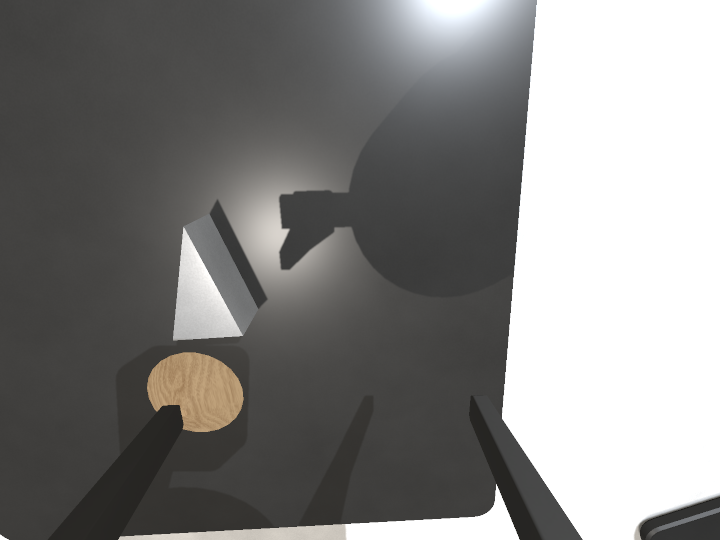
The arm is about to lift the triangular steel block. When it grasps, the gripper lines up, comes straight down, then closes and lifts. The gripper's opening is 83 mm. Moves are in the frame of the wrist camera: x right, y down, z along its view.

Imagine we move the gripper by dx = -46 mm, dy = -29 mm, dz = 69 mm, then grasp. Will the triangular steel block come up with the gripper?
Yes

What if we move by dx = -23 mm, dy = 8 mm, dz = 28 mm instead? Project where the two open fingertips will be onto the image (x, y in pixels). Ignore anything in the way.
[153, 406] and [383, 399]

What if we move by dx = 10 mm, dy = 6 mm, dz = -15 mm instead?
[193, 461] and [526, 450]
